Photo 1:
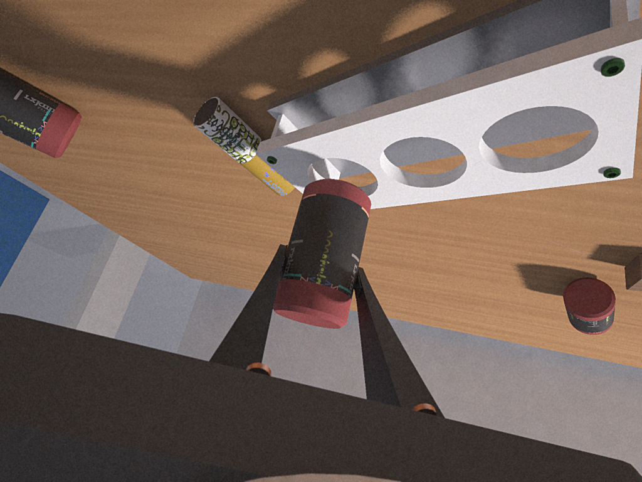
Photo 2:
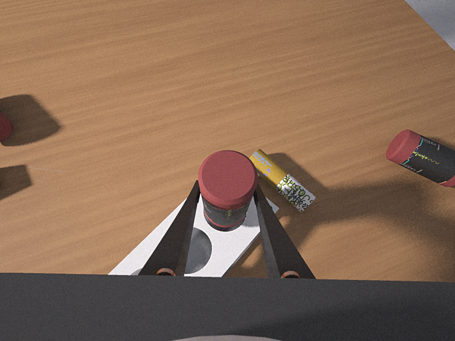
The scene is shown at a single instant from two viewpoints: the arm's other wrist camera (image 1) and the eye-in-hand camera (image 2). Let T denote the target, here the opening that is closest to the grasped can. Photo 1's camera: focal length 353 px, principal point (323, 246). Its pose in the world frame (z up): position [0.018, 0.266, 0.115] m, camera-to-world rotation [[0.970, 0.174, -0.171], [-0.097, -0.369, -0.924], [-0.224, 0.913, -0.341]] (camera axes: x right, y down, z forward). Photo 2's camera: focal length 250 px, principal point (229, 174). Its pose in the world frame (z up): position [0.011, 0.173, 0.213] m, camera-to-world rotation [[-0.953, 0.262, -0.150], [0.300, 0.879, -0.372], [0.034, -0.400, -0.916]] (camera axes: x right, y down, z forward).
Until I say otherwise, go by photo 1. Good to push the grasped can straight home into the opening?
Yes. It's lined up and straight, so guide it straight in.
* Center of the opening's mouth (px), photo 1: (342, 180)
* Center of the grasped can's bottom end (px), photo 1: (338, 195)
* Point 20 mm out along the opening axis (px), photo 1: (332, 218)
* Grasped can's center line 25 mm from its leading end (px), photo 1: (325, 245)
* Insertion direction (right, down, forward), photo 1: [0.22, -0.91, 0.34]
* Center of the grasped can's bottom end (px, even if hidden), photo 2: (225, 206)
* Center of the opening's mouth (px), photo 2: (225, 209)
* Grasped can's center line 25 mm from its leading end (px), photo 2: (226, 195)
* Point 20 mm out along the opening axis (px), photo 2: (225, 201)
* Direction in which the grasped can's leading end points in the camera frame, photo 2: [-0.04, 0.40, 0.91]
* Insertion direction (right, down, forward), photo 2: [-0.03, 0.40, 0.92]
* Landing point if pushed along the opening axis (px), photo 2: (225, 209)
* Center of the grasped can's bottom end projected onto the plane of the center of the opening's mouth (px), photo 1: (342, 179)
